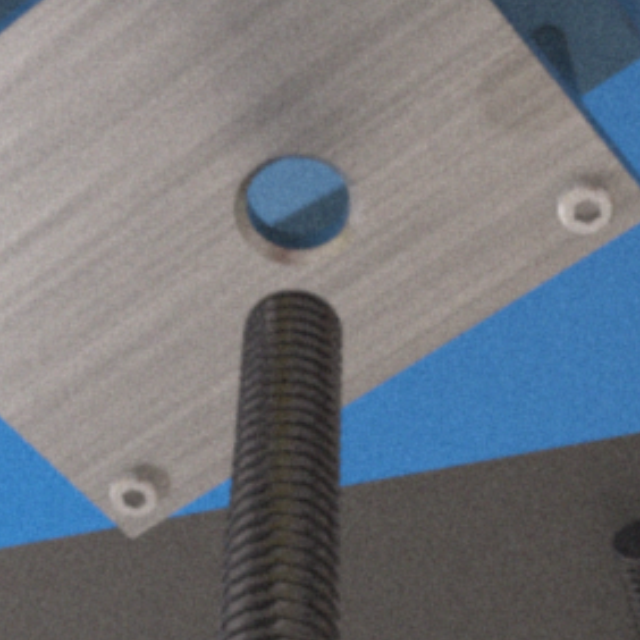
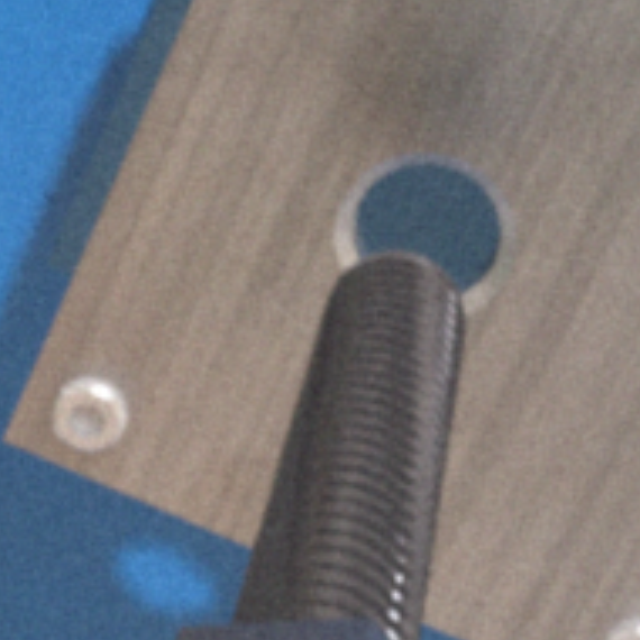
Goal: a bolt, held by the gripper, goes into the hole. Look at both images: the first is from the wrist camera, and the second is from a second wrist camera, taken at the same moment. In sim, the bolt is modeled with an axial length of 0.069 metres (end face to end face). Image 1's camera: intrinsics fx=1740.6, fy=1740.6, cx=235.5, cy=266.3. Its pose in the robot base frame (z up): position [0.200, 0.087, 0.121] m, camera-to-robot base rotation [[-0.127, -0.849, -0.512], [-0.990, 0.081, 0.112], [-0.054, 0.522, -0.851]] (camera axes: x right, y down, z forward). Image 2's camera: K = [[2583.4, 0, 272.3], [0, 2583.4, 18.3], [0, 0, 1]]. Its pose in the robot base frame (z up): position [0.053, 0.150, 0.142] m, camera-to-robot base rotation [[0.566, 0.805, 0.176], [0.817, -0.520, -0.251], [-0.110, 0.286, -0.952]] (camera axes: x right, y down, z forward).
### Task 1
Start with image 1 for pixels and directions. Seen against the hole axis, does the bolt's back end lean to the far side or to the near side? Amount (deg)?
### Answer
Far side, 2°
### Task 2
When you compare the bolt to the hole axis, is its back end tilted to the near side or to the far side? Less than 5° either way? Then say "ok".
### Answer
ok
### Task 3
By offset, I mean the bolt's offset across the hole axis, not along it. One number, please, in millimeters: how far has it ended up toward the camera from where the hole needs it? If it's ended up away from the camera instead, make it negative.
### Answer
-2.2 mm
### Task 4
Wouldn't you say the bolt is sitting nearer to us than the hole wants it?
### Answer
No
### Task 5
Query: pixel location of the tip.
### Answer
[293, 327]
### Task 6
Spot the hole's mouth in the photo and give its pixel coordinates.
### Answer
[298, 210]
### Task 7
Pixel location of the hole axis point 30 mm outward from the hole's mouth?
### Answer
[290, 369]
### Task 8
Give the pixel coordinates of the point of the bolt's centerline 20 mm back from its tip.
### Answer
[287, 456]
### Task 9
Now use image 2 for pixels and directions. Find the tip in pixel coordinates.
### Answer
[396, 314]
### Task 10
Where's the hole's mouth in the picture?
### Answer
[426, 239]
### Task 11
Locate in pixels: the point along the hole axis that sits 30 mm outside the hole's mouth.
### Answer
[401, 407]
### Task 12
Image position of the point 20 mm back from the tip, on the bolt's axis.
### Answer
[370, 432]
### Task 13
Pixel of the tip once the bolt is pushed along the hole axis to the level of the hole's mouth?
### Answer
[412, 214]
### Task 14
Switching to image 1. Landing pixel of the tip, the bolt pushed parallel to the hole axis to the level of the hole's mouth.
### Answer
[297, 228]
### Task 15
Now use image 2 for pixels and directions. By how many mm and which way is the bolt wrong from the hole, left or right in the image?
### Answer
1.3 mm left
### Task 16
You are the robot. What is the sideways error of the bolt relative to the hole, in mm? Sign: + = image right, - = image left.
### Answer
-1.3 mm
